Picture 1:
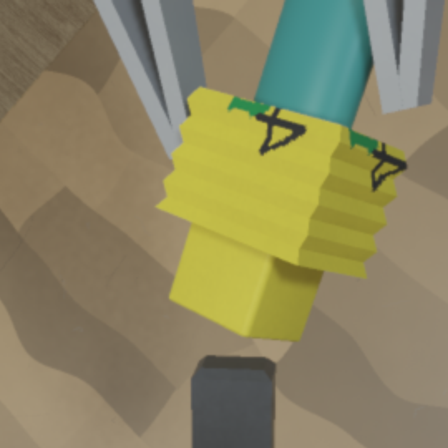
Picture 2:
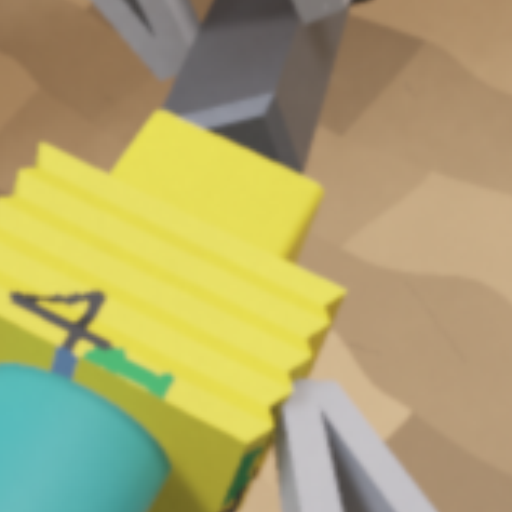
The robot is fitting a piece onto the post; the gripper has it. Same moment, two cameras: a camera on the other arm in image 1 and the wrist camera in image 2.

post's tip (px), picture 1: (234, 362)
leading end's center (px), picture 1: (233, 320)
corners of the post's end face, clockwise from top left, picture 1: (206, 355), (266, 357), (263, 370), (200, 367)
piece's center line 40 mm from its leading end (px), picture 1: (328, 30)
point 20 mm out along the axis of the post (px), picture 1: (234, 220)
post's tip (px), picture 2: (226, 154)
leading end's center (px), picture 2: (223, 196)
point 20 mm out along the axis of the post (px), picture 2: (186, 262)
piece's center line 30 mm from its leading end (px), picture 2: (67, 435)
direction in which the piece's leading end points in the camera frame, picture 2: [0.47, -0.59, 0.66]
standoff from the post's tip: 6 mm
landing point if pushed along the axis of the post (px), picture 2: (234, 168)
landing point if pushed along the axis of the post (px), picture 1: (233, 359)
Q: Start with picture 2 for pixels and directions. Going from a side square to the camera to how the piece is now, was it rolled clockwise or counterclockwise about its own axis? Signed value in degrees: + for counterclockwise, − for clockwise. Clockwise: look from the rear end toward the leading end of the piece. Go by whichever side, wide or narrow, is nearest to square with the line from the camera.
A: 10
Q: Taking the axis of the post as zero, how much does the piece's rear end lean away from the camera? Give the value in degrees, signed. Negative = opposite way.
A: 16
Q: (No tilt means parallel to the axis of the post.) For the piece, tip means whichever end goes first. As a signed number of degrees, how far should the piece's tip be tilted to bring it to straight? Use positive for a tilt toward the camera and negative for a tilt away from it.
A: -16°
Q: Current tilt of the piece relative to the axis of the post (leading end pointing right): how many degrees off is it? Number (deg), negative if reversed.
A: 9
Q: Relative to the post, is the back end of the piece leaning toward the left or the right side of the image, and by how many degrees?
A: Toward the left side, 9 degrees
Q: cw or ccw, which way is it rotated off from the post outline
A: cw
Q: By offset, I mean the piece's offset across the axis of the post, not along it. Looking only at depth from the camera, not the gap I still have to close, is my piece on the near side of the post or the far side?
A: It's on the far side.
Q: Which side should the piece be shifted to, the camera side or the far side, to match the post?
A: The camera side, 1 mm.
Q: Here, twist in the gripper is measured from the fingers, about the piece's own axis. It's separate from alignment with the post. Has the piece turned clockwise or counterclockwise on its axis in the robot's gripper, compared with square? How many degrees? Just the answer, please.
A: clockwise, 11°
